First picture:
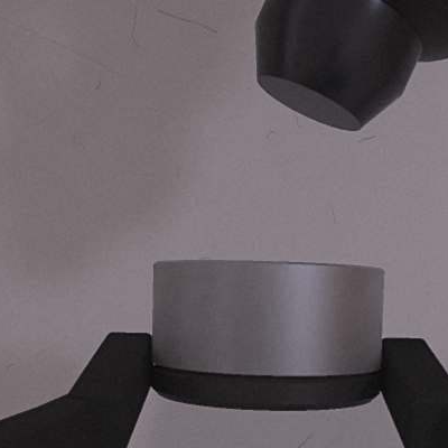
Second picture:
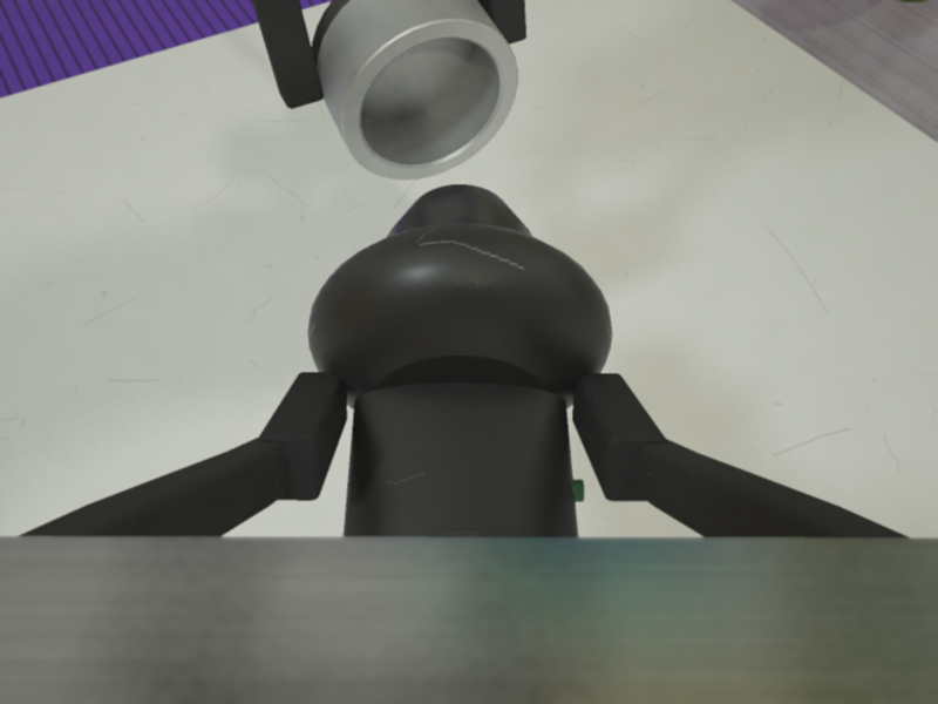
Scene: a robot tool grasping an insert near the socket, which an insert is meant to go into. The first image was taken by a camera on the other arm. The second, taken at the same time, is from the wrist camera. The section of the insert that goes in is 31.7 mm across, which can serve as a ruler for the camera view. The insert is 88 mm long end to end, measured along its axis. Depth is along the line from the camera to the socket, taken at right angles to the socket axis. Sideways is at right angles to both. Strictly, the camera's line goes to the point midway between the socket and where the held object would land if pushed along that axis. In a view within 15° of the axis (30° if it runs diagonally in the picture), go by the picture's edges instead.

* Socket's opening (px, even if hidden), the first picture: (269, 266)
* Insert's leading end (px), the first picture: (308, 104)
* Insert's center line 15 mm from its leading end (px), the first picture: (341, 32)
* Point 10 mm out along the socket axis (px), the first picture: (270, 214)
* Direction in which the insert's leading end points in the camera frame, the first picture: [-0.42, 0.91, 0.07]
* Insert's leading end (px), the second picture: (459, 222)
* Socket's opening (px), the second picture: (433, 107)
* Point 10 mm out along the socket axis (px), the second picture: (449, 135)
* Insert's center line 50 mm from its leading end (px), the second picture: (460, 429)
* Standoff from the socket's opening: 32.0 mm
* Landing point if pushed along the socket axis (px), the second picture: (406, 127)
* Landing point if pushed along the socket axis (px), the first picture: (303, 267)
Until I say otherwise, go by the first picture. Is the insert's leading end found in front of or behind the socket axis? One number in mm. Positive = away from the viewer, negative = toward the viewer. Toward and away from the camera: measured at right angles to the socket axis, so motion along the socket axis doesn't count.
3.6
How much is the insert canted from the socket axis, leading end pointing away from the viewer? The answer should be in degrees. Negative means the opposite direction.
1
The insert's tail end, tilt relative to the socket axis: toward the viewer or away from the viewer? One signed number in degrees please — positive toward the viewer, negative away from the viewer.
1
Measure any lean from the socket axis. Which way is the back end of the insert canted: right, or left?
It's canted right.
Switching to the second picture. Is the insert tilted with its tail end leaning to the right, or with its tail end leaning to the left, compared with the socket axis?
Left
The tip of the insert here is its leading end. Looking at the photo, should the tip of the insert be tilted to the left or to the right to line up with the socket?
To the left.
